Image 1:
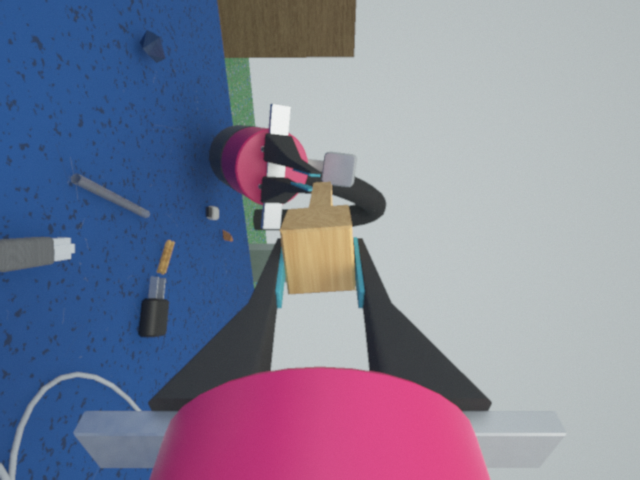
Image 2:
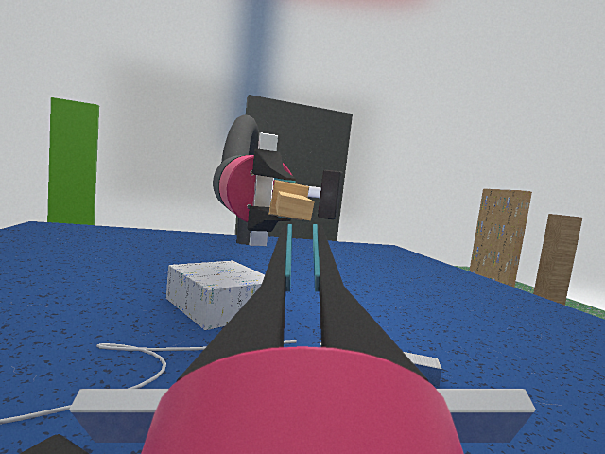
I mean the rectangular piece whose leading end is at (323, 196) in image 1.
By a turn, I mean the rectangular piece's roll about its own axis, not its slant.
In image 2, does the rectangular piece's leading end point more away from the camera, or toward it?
toward
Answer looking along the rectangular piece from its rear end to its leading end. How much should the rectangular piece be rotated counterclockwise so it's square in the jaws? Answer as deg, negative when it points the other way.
-5
